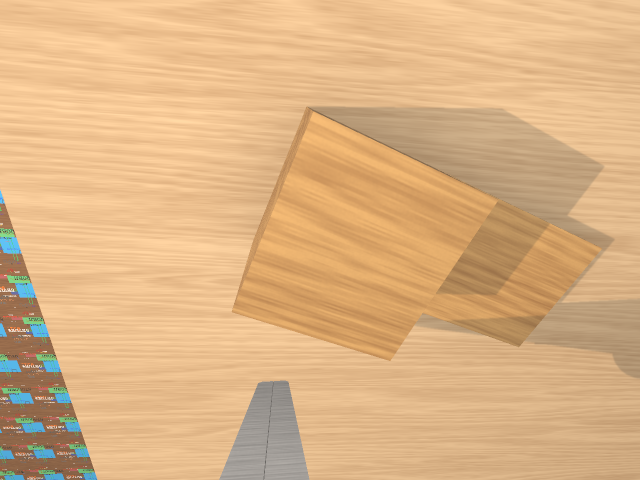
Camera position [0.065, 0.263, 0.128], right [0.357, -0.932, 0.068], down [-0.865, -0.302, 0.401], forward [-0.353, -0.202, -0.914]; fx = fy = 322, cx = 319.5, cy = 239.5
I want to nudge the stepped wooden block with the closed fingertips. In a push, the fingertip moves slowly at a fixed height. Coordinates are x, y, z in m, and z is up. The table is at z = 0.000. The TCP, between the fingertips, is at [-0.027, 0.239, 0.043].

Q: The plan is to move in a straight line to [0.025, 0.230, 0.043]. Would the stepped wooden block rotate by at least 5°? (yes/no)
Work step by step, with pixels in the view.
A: The push goes from [274, 386] to [355, 273].
In the view, it goes mostly up.
The center of mass is at [386, 237]. Projected to the push's height, it's at [405, 266].
The push's line passes left of the center of mass.
Pushing up, left of the center of mass, turns it clockwise.
Answer: yes

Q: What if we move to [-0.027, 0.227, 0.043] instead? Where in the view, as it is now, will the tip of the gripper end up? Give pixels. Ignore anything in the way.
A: [305, 393]

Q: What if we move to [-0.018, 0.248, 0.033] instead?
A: [260, 342]

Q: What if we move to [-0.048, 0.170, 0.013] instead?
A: [396, 397]
